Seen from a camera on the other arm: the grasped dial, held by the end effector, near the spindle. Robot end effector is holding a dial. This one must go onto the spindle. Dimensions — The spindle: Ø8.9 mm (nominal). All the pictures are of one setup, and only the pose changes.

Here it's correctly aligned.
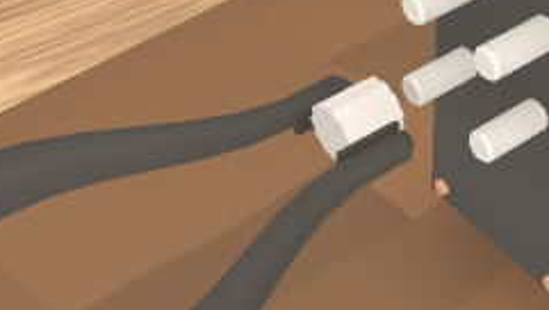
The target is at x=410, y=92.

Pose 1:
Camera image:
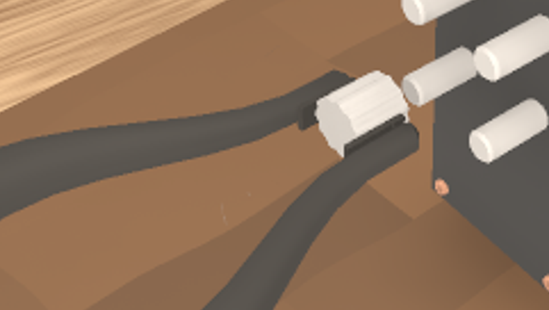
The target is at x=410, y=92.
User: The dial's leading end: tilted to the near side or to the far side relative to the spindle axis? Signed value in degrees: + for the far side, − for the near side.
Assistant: 4

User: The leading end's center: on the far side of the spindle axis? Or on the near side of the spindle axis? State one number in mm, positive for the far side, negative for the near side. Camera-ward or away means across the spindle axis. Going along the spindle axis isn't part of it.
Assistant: 1
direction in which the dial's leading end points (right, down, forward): [0.72, -0.42, 0.56]

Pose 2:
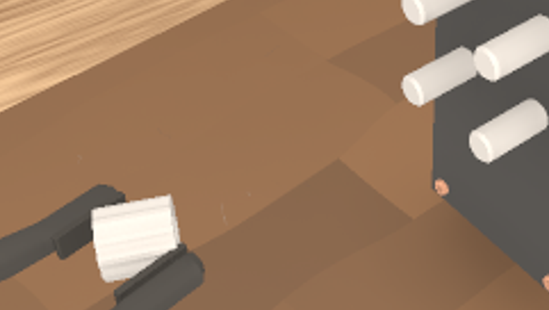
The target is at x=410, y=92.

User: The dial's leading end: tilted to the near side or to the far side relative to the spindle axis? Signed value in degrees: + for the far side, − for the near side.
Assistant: -18

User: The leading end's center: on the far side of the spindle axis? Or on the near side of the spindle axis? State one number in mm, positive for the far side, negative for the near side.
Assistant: 3
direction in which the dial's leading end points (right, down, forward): [0.96, -0.16, 0.21]

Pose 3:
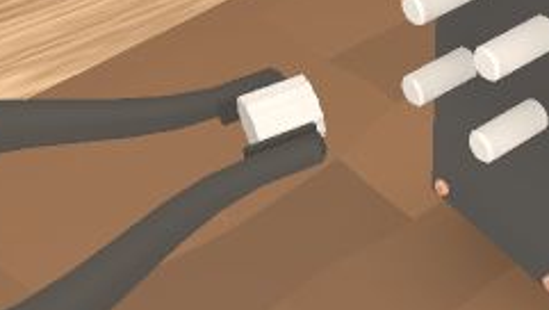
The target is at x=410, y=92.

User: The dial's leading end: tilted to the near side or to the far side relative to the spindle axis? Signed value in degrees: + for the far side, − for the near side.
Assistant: -10

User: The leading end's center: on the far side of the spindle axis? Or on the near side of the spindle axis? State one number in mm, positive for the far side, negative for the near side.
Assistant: 6
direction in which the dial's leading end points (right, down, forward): [0.87, -0.34, 0.35]

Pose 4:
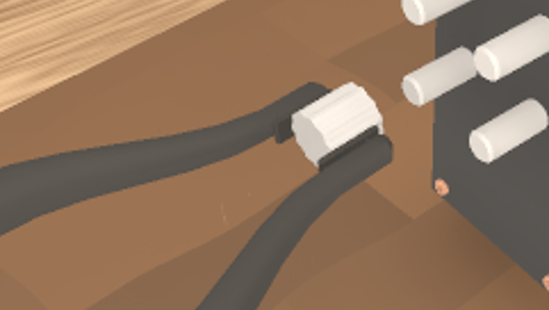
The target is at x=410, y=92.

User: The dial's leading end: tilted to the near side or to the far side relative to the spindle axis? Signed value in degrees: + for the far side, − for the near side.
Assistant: 0

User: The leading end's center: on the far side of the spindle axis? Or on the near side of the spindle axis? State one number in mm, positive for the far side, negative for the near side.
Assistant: 7
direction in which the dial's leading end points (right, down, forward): [0.73, -0.46, 0.51]

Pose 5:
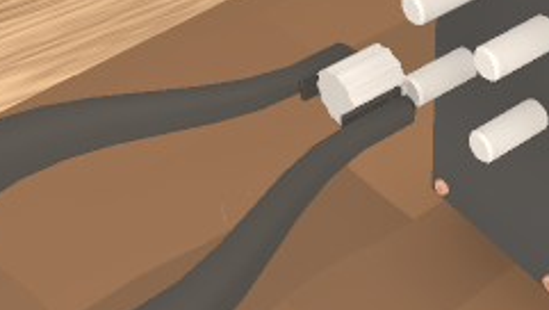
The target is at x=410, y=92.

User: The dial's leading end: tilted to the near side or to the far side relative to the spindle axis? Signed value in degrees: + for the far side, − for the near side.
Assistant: 0

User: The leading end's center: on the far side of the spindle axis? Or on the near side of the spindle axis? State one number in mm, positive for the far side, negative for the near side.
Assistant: 6
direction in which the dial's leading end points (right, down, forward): [0.76, -0.42, 0.50]

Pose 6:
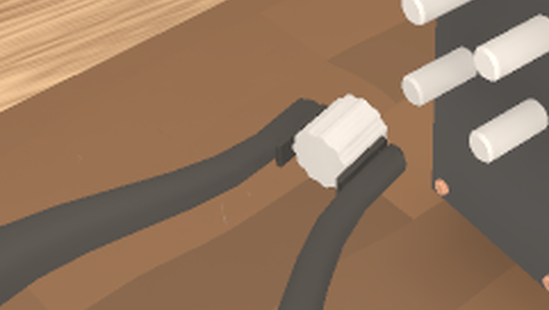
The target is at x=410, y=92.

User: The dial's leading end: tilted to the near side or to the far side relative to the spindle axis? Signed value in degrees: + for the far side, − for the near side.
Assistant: 11

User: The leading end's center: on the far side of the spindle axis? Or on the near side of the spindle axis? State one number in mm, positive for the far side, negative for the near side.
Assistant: 1
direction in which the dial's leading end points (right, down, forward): [0.55, -0.54, 0.64]

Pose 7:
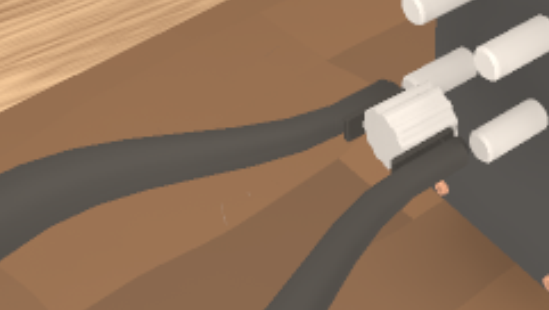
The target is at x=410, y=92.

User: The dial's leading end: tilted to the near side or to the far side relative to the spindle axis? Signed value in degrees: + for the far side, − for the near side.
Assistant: -1

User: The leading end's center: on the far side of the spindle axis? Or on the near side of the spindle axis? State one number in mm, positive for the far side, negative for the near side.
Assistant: -11
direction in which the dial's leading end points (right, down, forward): [0.78, -0.40, 0.49]
